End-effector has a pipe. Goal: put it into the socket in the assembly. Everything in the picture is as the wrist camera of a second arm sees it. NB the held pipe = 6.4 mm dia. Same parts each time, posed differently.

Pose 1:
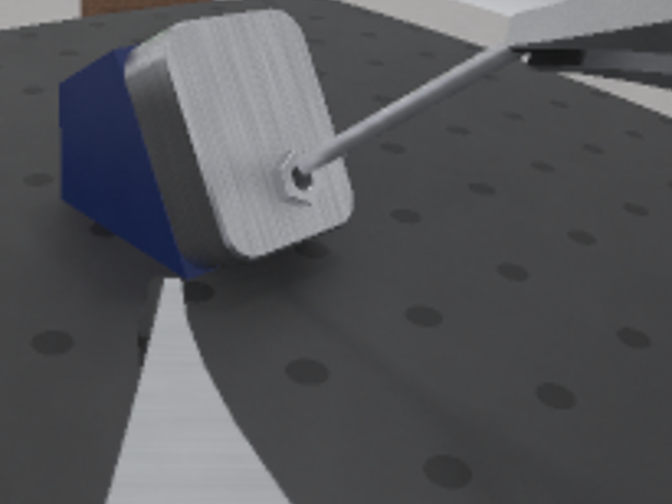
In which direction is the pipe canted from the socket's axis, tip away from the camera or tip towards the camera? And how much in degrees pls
Towards, 6°

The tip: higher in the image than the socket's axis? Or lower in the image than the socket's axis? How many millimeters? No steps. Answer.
Higher, 3 mm

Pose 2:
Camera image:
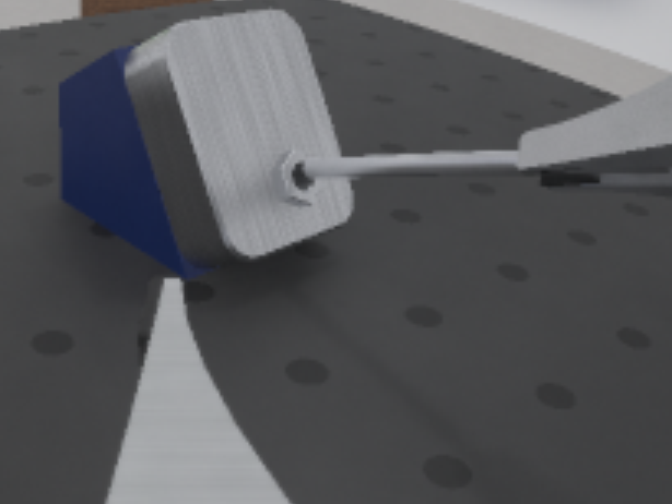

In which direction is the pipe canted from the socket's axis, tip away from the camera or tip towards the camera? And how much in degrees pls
Away, 5°

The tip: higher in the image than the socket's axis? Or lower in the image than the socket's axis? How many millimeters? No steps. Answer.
Higher, 2 mm

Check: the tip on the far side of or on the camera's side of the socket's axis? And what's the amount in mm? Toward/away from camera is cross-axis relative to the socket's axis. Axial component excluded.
Far side, 2 mm

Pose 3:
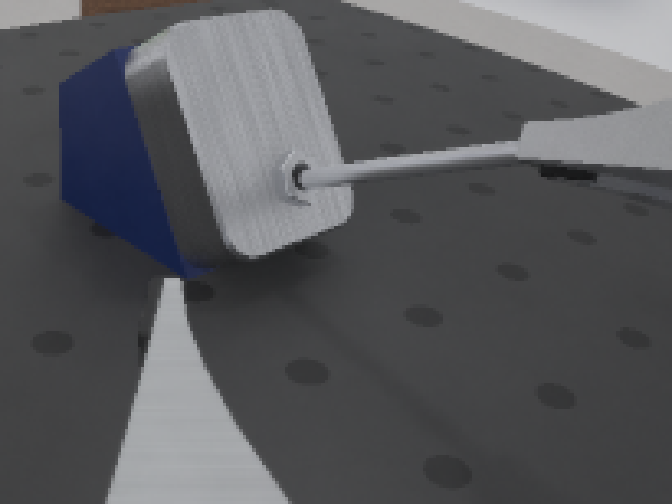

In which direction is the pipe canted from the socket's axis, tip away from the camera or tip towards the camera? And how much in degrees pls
Away, 3°

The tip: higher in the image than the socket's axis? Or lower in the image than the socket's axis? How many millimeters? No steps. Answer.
Lower, 1 mm

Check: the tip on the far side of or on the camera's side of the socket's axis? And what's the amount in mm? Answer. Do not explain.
Camera's side, 1 mm

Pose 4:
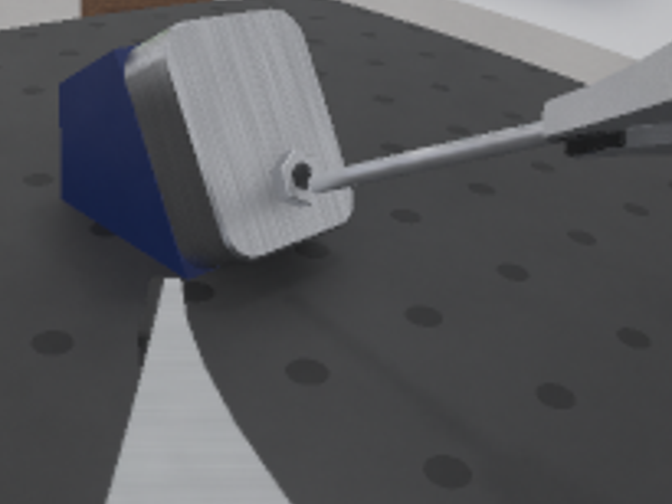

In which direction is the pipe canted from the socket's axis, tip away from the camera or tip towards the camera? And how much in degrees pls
Towards, 2°

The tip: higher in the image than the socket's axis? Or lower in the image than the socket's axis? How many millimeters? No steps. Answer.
Lower, 3 mm

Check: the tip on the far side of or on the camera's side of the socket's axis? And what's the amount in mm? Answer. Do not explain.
Camera's side, 2 mm

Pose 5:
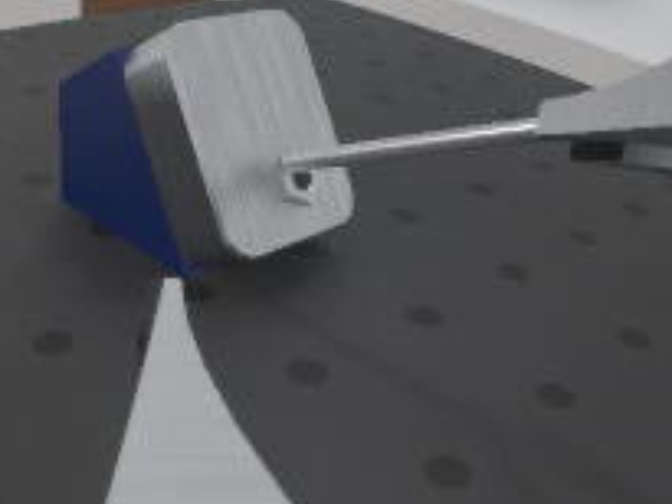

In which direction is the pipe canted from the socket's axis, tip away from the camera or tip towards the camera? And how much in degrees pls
Towards, 12°

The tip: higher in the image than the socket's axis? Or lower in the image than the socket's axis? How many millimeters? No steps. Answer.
Higher, 5 mm

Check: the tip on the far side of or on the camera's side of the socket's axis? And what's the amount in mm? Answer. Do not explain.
Camera's side, 8 mm

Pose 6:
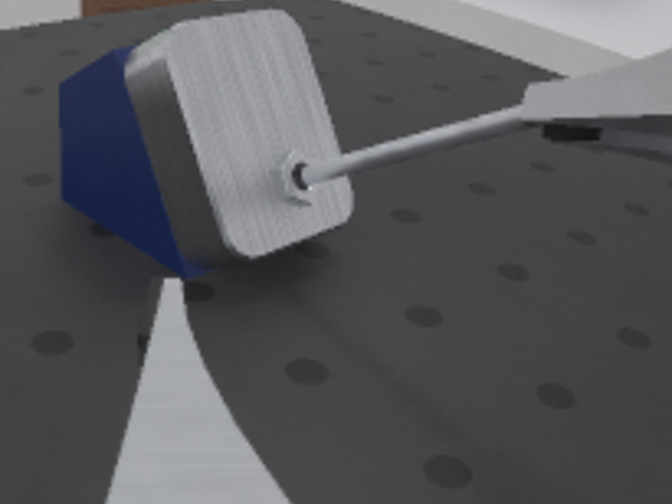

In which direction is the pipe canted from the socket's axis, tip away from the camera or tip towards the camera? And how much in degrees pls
0°

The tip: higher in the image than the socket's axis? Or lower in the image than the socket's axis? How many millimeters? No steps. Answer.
0 mm

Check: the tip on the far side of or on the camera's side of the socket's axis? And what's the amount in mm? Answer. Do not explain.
0 mm

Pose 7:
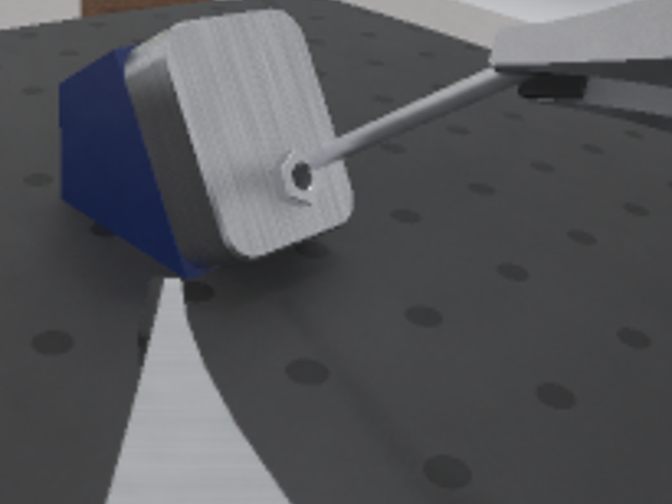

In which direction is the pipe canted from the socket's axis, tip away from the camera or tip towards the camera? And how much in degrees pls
Away, 8°

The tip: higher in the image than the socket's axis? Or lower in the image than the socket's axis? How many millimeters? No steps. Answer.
Higher, 4 mm

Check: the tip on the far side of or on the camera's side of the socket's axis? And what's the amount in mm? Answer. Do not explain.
Camera's side, 2 mm

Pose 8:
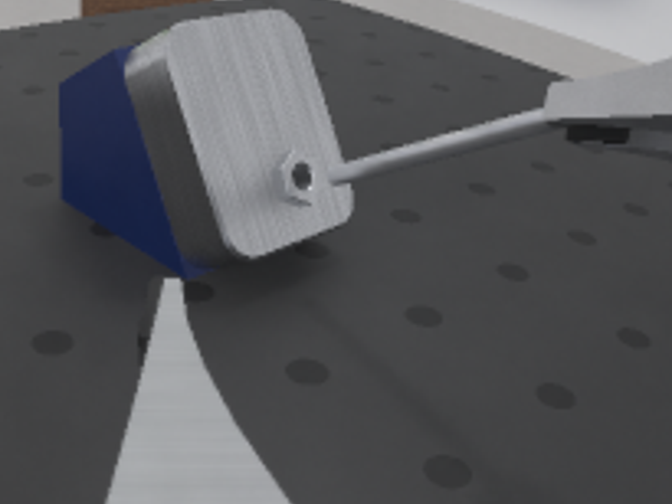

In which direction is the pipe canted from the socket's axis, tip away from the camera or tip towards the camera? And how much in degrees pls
Away, 4°

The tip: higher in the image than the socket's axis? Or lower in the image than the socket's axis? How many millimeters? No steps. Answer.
Lower, 3 mm

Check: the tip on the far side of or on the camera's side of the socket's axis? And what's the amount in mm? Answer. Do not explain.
Far side, 2 mm
